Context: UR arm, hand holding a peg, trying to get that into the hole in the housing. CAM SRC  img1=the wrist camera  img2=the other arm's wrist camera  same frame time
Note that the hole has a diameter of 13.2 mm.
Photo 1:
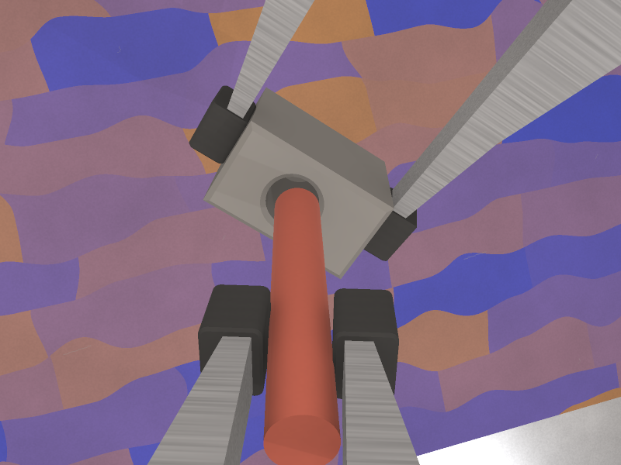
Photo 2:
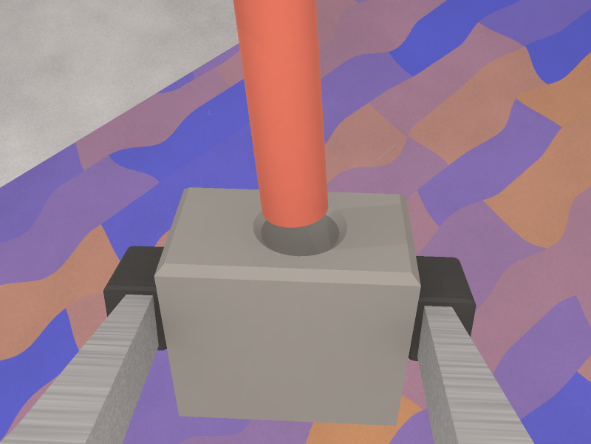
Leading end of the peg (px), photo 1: [297, 208]
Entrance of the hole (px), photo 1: [292, 203]
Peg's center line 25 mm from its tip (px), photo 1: [298, 263]
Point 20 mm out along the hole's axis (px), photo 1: [286, 239]
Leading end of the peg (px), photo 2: [295, 207]
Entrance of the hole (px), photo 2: [300, 225]
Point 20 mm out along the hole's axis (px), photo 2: [301, 117]
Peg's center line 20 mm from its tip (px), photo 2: [283, 91]
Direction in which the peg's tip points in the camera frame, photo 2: [0.08, 0.81, 0.59]
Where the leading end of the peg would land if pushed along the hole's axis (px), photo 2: [294, 231]
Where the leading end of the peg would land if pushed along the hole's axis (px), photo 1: [298, 200]
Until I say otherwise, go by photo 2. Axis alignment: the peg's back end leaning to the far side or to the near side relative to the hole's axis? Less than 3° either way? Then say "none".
none
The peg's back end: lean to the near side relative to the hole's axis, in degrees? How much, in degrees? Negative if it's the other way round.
-1
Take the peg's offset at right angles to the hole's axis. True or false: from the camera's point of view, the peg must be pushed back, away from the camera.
True
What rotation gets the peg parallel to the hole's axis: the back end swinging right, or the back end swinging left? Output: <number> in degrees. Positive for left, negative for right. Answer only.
-5
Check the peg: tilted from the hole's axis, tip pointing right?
Yes
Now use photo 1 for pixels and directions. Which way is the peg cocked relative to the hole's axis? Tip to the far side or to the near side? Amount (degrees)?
3° to the near side
